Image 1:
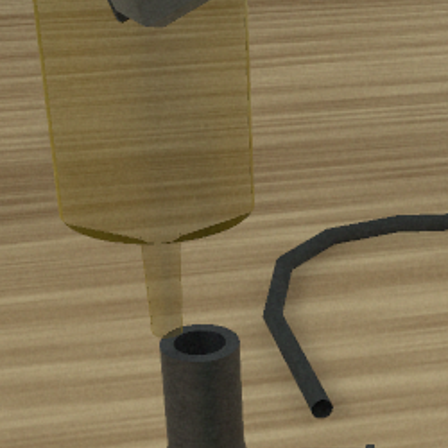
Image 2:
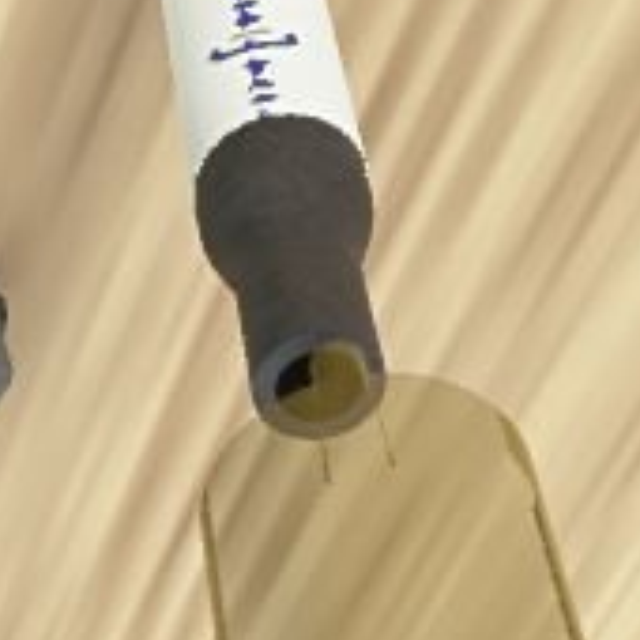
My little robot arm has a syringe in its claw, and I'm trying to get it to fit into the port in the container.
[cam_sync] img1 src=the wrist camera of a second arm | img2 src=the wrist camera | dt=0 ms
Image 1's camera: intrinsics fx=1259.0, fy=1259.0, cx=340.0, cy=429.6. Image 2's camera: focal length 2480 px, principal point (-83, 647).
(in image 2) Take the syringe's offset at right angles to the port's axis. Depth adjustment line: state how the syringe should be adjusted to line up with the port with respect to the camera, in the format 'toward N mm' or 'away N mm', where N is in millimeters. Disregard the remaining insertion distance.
away 3 mm

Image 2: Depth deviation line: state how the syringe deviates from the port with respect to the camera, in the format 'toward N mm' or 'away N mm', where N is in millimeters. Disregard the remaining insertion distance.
toward 3 mm

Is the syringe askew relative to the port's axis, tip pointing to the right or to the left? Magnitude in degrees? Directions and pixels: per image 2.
0 degrees

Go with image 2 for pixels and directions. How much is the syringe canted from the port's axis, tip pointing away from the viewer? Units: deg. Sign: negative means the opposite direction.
0
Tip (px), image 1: (167, 331)
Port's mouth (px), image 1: (199, 342)
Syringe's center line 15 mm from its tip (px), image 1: (155, 183)
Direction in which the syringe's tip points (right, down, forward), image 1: [0.00, 0.85, 0.53]
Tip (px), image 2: (336, 362)
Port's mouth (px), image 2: (319, 386)
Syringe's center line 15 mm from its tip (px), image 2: (372, 531)
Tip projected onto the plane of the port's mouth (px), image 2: (332, 343)
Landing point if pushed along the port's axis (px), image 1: (168, 348)
